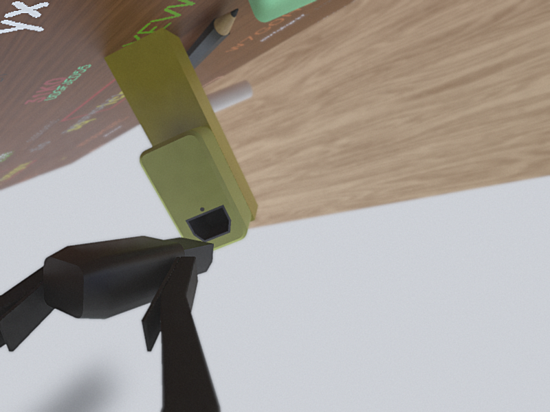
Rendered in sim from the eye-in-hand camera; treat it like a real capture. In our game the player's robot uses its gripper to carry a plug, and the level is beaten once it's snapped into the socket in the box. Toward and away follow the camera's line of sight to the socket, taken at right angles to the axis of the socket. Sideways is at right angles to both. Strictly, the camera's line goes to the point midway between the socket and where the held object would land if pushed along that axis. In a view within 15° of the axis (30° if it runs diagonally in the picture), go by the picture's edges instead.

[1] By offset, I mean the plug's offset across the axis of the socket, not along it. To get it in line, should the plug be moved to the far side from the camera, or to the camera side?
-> To the camera side, 1.8 mm.

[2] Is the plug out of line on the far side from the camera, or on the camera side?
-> On the far side from the camera, 1.8 mm.

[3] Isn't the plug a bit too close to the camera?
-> No

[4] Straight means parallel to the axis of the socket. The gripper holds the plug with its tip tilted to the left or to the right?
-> The tip is tilted to the right.

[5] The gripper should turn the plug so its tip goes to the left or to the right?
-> So the tip goes to the left.

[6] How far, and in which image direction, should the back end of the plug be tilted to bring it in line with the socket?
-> 32° to the right

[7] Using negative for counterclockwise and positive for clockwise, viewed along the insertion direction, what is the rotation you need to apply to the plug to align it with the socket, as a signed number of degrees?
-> -23°
